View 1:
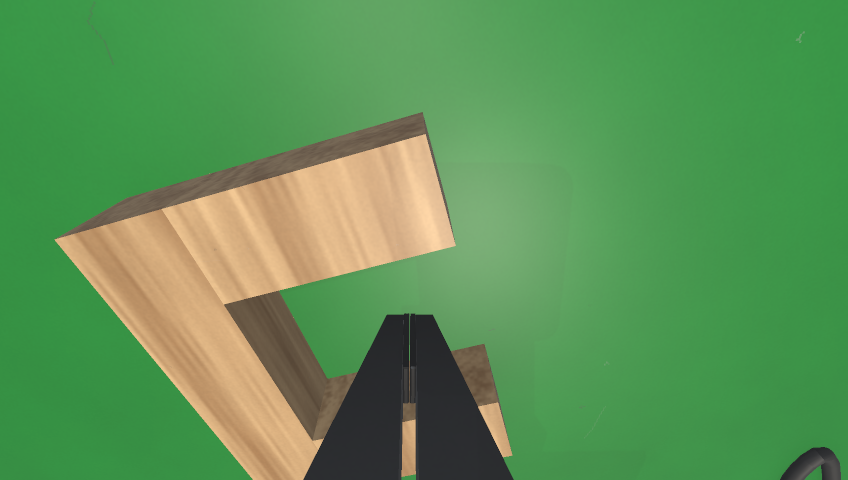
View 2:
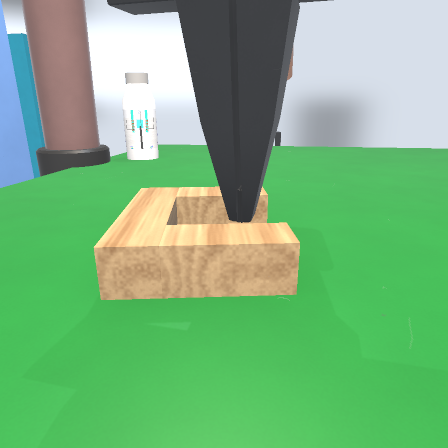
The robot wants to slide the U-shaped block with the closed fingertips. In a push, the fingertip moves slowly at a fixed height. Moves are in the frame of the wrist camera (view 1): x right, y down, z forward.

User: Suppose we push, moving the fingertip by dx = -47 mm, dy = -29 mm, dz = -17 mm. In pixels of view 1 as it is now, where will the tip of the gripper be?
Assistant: (183, 211)

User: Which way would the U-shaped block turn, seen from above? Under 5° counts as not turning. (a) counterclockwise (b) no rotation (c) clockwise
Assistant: a

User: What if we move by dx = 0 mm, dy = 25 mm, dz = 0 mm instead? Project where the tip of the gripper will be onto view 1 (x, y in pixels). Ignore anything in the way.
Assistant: (409, 428)
